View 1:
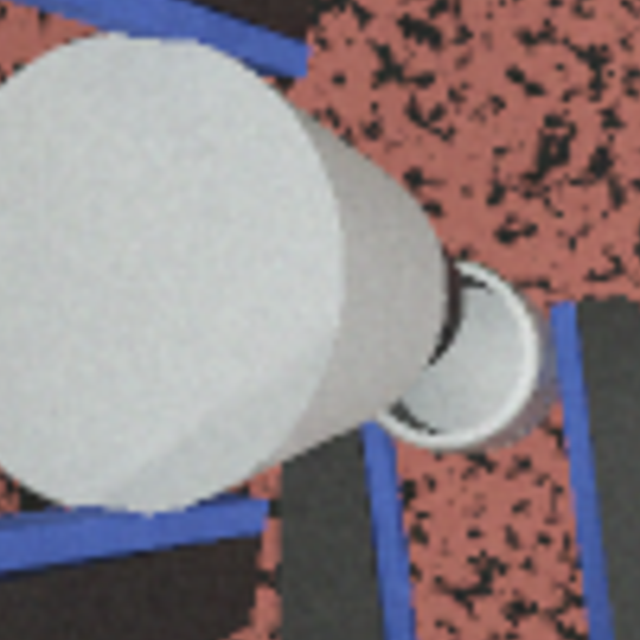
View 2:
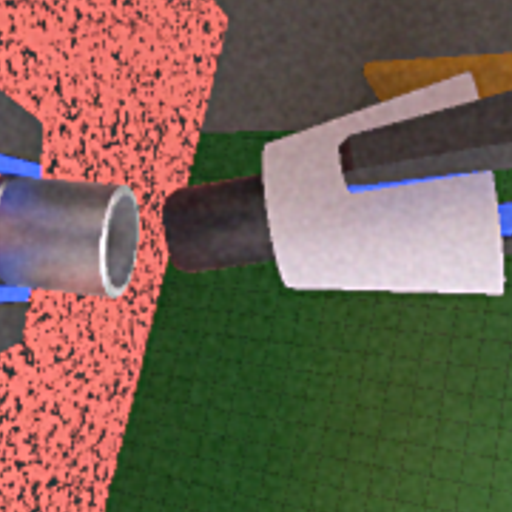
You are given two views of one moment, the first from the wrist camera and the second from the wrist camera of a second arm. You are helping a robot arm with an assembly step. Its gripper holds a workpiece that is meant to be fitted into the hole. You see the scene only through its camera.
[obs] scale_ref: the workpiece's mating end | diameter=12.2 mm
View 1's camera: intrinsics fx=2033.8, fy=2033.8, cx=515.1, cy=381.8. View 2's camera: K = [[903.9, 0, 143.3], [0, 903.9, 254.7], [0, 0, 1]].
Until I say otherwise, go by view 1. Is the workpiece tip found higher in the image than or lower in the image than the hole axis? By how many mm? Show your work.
Leading end at [400, 300], hole at [442, 352]
Gap along the axis ≈ 6.1 mm
Pushed straight in, it lands at [412, 306]
Its miss has a component of 46.7 px up in the image
Scale that way ≈ 12.21 px/mm
Offset = 46.7 / 12.21 = 3.8 mm
Answer: Higher, 3.8 mm
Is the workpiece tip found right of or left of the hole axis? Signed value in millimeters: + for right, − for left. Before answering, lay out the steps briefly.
Leading end at [400, 300], hole at [442, 352]
Gap along the axis ≈ 6.1 mm
Pushed straight in, it lands at [412, 306]
Its miss has a component of 30.3 px left
Scale that way ≈ 12.1 px/mm
Offset = 30.3 / 12.1 = 2.5 mm
Answer: -2.5
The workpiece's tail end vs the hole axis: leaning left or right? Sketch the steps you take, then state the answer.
Leading end at [400, 300]
30 mm back along its center line: [219, 283]
If it were straight, that would be at [324, 262]
The difference has a component of 108.4 px left
At about 15.19 px/mm, that's 108.4 / 15.19 = 7.1 mm
Its tail end leans asin(7.1 / 30) = 14° that way, so its leading end points right
Answer: Left
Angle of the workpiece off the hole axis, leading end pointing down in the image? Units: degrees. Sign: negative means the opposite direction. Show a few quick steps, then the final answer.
Leading end at [400, 300]
30 mm back along its center line: [219, 283]
If it were straight, that would be at [324, 262]
The difference has a component of 17.9 px down in the image
At about 15.43 px/mm, that's 17.9 / 15.43 = 1.2 mm
Its tail end leans asin(1.2 / 30) = 2° that way, so its leading end points up in the image
Answer: -2
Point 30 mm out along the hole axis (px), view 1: [379, 328]
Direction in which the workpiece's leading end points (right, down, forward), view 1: [0.34, 0.00, 0.94]
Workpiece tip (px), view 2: [173, 232]
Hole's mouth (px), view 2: [122, 241]
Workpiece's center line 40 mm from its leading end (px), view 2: [468, 185]
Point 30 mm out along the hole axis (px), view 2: [340, 263]
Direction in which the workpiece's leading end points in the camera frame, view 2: [-0.95, 0.14, 0.29]
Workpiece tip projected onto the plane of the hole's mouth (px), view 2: [132, 228]
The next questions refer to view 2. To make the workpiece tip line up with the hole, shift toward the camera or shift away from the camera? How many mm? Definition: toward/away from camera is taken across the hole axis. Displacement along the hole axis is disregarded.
Toward, 4.1 mm
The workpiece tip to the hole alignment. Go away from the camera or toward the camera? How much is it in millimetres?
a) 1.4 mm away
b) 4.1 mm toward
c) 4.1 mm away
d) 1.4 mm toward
b
